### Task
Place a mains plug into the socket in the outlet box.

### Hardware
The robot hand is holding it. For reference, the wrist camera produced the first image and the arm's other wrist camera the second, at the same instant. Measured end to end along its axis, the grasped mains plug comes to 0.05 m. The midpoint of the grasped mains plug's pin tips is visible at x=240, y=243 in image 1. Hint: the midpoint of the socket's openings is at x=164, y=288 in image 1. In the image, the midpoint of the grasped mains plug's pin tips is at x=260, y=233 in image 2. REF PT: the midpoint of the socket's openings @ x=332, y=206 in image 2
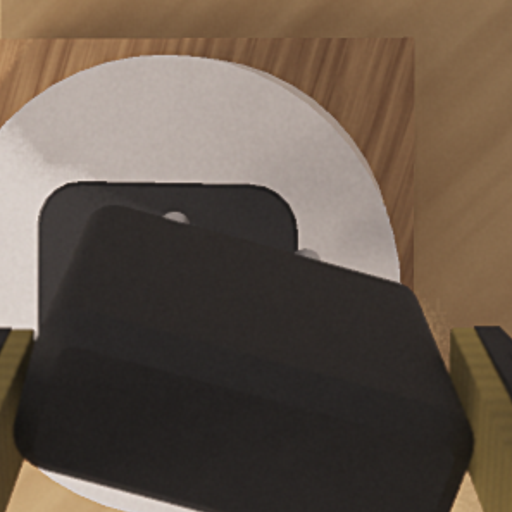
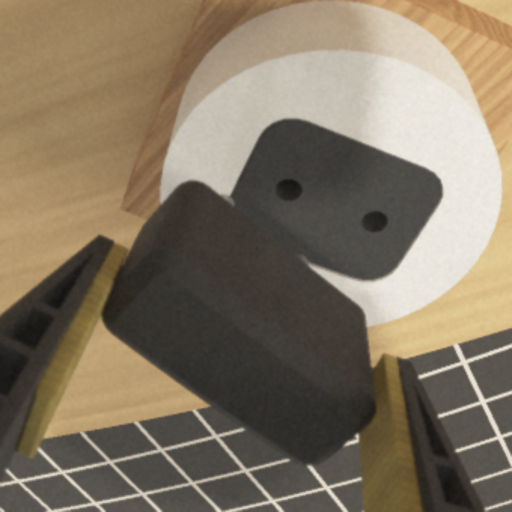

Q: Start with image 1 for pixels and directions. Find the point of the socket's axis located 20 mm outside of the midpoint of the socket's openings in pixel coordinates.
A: x=135, y=323

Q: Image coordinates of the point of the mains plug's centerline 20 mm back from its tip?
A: x=240, y=307

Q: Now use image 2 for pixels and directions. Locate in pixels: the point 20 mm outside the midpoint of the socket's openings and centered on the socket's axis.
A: x=336, y=270

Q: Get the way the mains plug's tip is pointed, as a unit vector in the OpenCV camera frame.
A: [0.00, -0.25, 0.97]

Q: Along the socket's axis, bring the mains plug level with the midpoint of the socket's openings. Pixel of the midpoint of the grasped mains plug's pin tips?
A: x=261, y=216

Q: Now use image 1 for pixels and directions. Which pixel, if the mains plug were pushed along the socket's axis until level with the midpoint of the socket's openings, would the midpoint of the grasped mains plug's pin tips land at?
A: x=244, y=236

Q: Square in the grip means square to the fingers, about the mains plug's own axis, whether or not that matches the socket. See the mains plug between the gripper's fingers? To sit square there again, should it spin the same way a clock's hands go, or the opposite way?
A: It should spin the opposite way to a clock's hands, by 17°.

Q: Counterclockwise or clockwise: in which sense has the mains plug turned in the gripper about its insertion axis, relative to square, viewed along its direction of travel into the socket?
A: Clockwise

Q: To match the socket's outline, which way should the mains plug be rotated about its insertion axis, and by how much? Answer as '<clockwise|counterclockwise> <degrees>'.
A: counterclockwise 17

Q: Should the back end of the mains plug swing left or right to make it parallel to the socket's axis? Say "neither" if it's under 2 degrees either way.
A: Left

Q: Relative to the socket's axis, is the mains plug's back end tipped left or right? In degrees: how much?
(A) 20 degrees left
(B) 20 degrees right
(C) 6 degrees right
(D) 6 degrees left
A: C

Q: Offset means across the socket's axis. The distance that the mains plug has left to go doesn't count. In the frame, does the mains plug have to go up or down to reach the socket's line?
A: It has to go down in the frame.

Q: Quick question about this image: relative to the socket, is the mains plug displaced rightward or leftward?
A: It's displaced rightward.

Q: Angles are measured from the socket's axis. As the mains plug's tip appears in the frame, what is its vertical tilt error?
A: Tip tilted up

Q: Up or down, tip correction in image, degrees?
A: Down 12°

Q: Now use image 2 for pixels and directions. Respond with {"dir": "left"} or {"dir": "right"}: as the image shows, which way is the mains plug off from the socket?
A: {"dir": "left"}

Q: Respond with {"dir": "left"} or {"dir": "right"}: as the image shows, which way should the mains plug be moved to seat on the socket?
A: {"dir": "right"}
